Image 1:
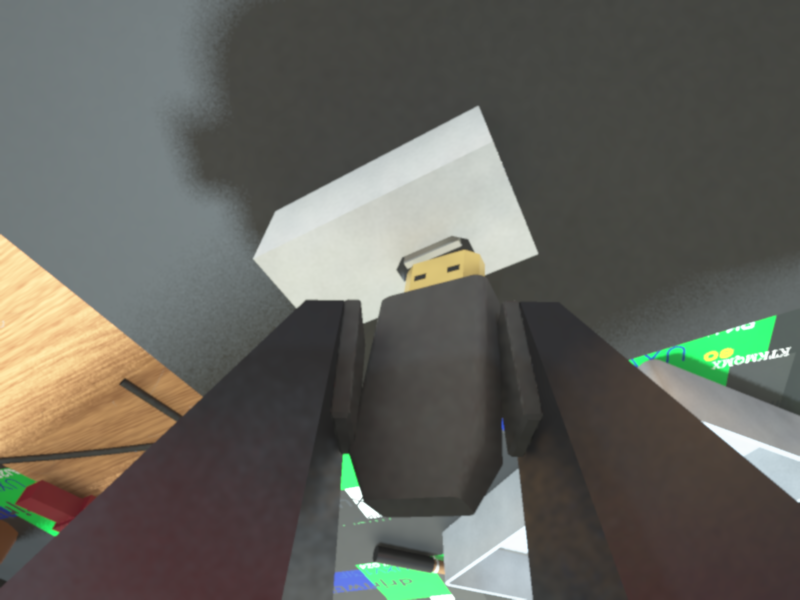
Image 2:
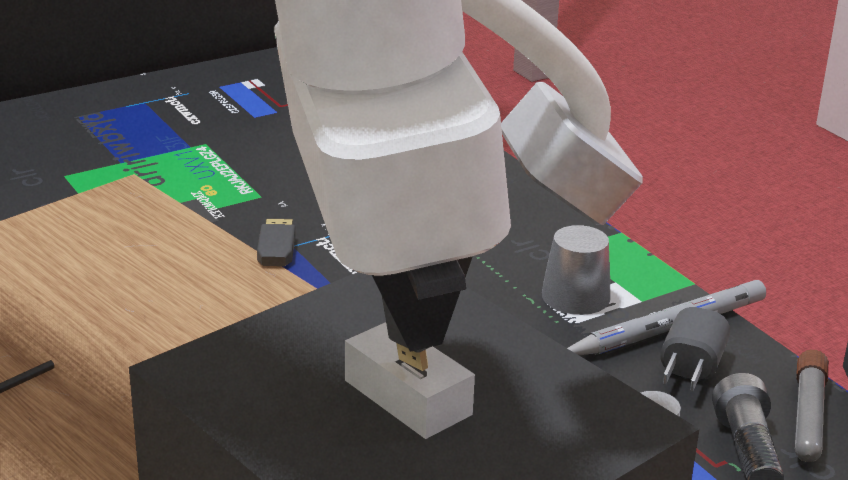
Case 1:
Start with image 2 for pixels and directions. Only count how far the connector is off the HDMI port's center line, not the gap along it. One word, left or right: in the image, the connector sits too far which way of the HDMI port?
right
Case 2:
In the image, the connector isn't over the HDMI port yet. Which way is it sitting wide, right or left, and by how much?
Right, 0.9 mm
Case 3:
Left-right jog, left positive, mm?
0.9 mm
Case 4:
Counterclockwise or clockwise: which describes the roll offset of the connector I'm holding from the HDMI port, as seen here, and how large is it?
Clockwise, 2°.
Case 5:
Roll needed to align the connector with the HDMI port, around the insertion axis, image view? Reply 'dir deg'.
ccw 2
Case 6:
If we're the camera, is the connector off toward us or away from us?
toward us
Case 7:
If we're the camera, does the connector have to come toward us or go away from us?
away from us
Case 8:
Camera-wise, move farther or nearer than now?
Farther
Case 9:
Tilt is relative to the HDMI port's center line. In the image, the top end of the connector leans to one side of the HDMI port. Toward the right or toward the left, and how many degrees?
Toward the left, 9°
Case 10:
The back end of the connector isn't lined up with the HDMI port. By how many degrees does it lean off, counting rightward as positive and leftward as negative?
-9°
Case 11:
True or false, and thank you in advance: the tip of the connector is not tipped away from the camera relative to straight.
True
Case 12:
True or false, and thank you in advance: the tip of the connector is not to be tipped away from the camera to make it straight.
False
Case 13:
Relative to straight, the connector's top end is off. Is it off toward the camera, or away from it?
away
